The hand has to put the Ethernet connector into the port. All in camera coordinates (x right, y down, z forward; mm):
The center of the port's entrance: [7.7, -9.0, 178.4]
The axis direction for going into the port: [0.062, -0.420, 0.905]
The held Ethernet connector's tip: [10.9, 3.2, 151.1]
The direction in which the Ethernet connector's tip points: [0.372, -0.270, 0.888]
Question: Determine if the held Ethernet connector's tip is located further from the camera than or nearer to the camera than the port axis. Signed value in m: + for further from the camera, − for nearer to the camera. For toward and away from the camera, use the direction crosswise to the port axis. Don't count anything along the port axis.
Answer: 0.000

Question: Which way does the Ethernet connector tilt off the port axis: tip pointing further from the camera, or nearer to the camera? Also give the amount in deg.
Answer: Further, 8°

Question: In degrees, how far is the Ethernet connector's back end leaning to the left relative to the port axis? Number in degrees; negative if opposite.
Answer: 18

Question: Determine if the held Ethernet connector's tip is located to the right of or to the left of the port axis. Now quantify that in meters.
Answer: Right, 0.005 m
